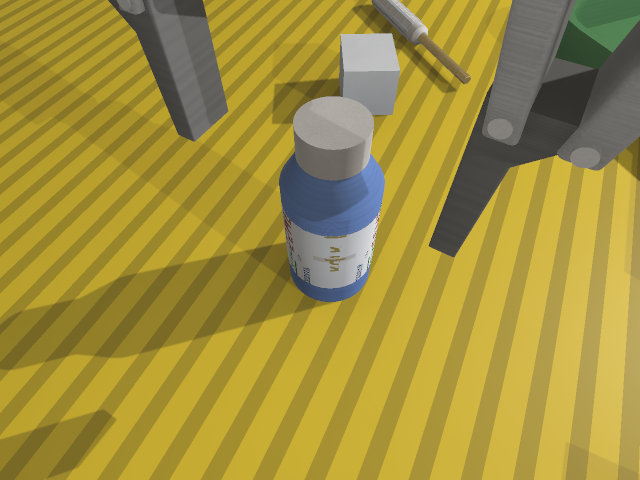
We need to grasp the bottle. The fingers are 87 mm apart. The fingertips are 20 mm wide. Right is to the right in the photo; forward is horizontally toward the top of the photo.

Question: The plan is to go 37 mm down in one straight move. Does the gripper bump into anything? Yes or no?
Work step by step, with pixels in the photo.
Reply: Path of the gripper's tip: (315, 169) to (317, 234)
Height above the table: 92 mm to 55 mm
Nothing is in the way.
Answer: No
